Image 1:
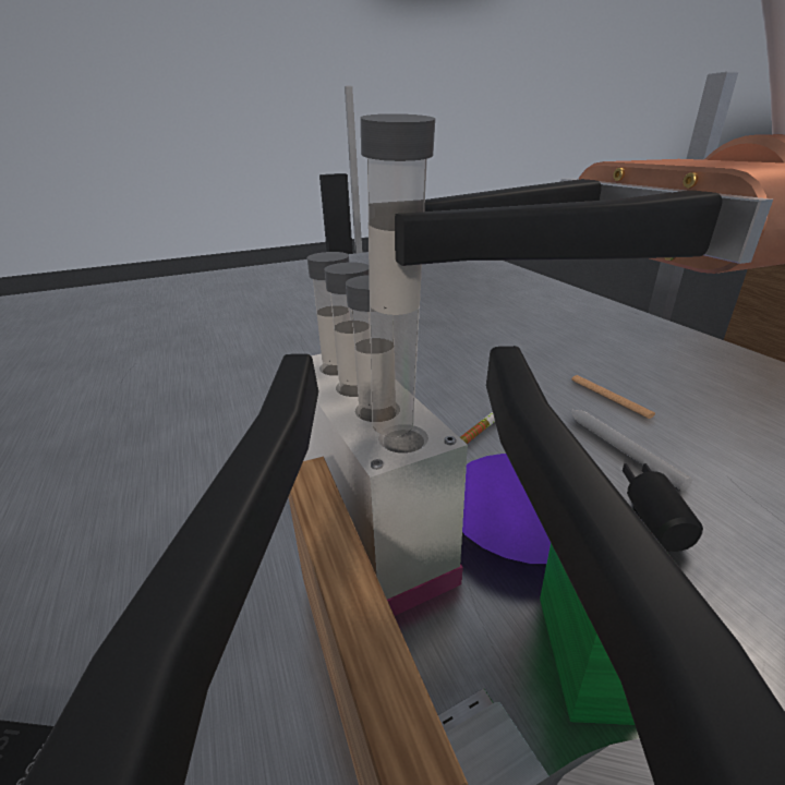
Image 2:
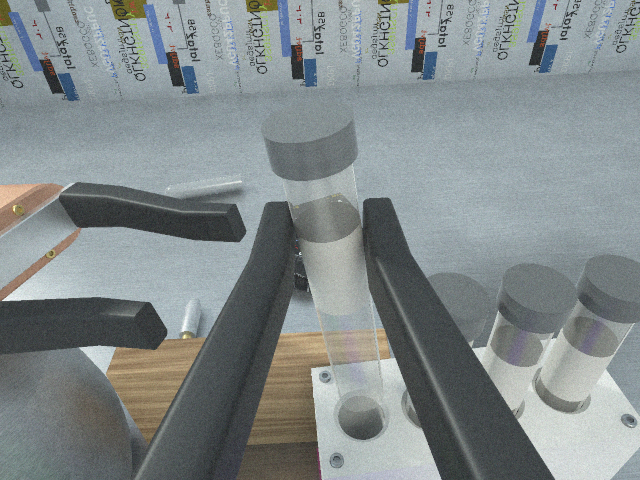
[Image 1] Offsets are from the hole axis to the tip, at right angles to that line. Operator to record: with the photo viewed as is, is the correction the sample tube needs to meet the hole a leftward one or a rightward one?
Rightward
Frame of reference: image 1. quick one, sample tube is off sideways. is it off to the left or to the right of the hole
to the left
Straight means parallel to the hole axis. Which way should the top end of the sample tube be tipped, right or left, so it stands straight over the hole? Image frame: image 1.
It should be tipped left.
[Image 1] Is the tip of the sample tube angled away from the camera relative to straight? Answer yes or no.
yes
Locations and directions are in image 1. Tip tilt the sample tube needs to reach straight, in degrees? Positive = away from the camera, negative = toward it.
-7.0°
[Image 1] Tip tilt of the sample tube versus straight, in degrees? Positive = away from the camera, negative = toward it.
+7.0°
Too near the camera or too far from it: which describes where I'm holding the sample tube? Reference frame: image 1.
Too near the camera.
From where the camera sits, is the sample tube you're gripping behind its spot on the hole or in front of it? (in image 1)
In front
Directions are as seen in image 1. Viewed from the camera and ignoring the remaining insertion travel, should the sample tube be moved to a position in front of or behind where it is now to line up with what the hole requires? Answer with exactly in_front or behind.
behind
